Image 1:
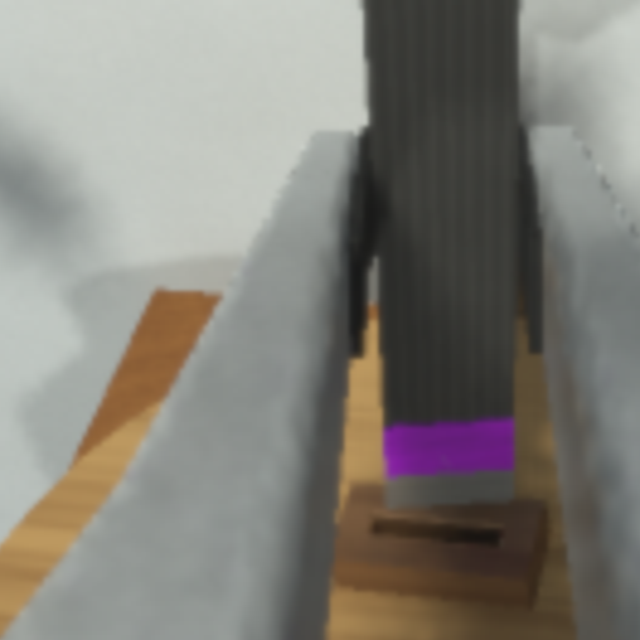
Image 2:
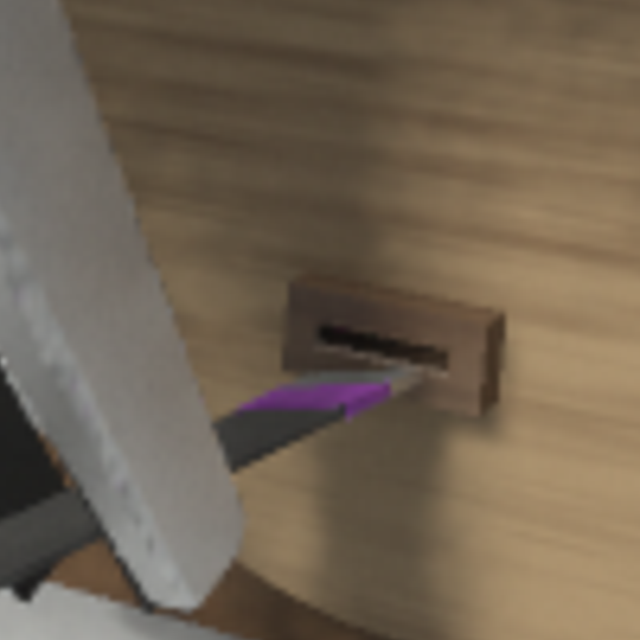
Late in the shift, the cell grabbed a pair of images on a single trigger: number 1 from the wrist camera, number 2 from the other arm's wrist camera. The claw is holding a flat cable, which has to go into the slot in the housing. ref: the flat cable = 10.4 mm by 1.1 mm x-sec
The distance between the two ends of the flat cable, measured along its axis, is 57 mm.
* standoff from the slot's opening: 1.0 mm
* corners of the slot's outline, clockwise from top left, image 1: (375, 514), (501, 527), (497, 544), (370, 531)
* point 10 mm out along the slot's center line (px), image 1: (411, 452)
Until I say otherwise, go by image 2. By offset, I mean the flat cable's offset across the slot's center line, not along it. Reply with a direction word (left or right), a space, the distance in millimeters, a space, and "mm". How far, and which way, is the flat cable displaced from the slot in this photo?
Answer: left 1.0 mm
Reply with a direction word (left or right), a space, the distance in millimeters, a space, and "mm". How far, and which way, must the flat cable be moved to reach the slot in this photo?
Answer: right 1.0 mm
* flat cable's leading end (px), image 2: (364, 377)
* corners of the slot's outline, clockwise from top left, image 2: (318, 325), (447, 353), (445, 372), (317, 344)
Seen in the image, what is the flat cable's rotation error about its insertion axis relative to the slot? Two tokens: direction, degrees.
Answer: anticlockwise 17
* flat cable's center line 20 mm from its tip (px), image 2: (208, 453)
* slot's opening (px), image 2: (381, 348)
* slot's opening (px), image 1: (435, 529)
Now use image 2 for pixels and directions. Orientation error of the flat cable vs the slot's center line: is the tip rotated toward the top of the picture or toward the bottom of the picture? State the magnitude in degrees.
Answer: 2° up
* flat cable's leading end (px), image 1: (449, 498)
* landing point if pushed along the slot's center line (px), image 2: (369, 374)
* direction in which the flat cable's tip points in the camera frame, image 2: [0.63, -0.23, 0.74]
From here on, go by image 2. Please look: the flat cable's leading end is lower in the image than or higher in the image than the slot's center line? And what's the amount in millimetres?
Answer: 2.2 mm lower
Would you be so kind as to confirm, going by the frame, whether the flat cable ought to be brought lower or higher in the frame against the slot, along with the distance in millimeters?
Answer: Higher, 2.2 mm
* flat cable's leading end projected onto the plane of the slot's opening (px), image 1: (452, 506)
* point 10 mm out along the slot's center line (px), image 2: (327, 382)
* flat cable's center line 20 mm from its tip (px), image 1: (446, 332)
